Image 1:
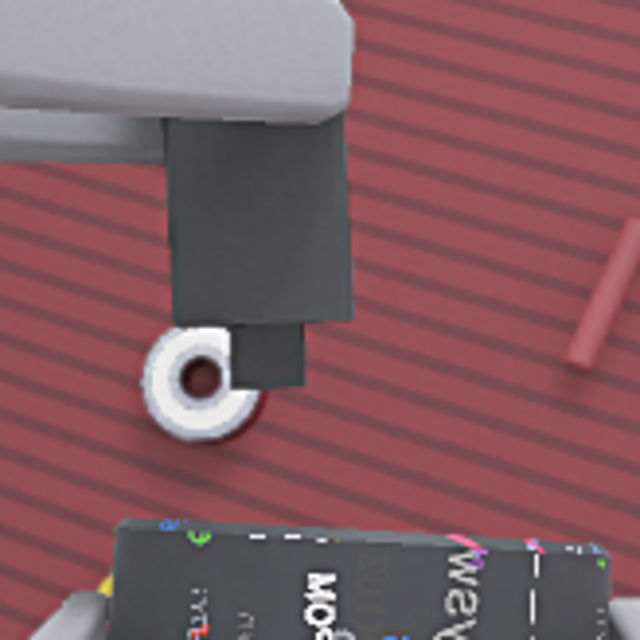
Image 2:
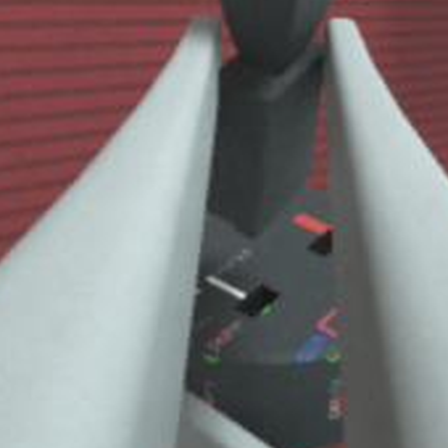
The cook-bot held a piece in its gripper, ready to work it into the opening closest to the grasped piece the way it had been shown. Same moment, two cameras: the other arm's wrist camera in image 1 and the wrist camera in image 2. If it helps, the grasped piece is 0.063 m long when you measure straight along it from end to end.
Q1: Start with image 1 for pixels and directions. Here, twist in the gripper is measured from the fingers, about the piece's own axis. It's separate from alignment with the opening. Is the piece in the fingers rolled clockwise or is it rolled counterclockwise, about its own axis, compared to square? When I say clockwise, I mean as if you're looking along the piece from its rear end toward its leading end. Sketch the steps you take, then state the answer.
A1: Across its leading end, its midline runs from (232, 390) to (306, 387)
Square in the fingers, that would run from (235, 391) to (302, 387)
So it's rolled about 30° clockwise
So: clockwise
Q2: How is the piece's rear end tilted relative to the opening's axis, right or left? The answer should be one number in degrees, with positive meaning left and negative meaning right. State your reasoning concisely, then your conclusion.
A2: Leading end at (269, 389)
20 mm back along its center line: (258, 167)
If it were straight, that would be at (282, 172)
The difference has a component of 24.8 px left
At about 11.03 px/mm, that's 24.8 / 11.03 = 2.2 mm
Its rear end leans asin(2.2 / 20) = 6° that way, so its leading end points right
So: 6
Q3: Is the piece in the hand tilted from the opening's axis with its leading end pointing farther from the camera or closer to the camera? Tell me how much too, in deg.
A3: 7° farther
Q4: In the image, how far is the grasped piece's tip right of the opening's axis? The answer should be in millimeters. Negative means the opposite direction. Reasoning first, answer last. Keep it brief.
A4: Leading end at (269, 389), opening at (251, 525)
Gap along the axis ≈ 12.3 mm
Pushed straight in, it lands at (260, 525)
Its miss has a component of 9.5 px right
Scale that way ≈ 11.26 px/mm
Offset = 9.5 / 11.26 = 0.8 mm
So: 0.8
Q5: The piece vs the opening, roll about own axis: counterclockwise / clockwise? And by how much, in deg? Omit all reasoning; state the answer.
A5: 6° counterclockwise
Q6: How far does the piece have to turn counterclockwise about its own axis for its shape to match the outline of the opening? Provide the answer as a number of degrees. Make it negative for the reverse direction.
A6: -6
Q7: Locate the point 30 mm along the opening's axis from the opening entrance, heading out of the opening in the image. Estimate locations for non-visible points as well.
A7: (272, 193)
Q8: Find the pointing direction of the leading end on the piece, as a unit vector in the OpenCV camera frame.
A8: [0.05, 1.00, 0.02]
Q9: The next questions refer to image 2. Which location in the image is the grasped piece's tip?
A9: (256, 222)
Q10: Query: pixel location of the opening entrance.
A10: (257, 301)
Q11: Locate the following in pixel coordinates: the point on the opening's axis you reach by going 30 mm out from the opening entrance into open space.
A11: (261, 114)
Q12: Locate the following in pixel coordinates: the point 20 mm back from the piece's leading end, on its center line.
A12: (267, 108)
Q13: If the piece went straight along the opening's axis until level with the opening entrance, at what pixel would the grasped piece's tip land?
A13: (254, 295)
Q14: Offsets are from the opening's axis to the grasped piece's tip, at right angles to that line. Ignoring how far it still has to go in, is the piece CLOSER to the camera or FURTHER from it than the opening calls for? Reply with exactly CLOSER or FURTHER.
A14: FURTHER
